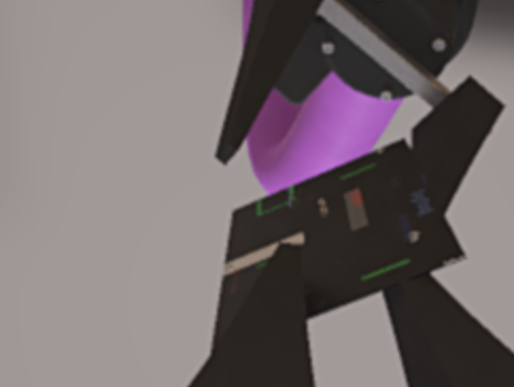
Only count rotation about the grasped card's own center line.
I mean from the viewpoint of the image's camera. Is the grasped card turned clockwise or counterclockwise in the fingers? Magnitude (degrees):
Counterclockwise, 28°

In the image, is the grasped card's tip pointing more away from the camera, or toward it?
Away
